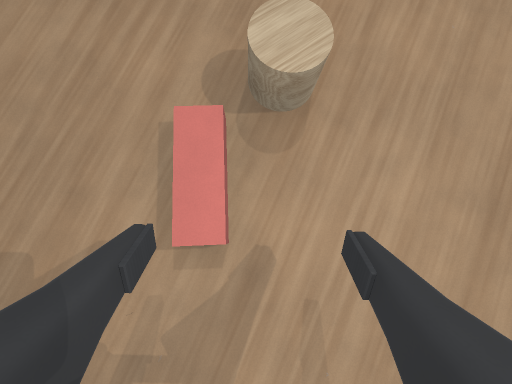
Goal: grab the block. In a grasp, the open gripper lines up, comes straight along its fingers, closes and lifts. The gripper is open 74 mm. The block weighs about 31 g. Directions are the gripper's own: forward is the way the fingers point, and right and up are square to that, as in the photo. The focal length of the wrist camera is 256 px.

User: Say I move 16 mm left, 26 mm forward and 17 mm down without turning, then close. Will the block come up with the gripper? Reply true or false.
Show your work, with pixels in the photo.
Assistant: Open fingertips: (146, 231) and (290, 235)
Their height above the table: 13 mm
Way in: clear.
The fingers overlap it by 8 mm from their tips.
Width at the pads: 28 mm
Once gripped, the pads press on it about 5° from head-on.
Weight: about 31 g
Center of mass: (201, 176)
The pads can hold that.
Answer: true

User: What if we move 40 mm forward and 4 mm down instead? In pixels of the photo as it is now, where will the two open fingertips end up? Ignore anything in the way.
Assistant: (182, 198) and (319, 203)

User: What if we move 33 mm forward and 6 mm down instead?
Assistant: (179, 208) and (321, 212)
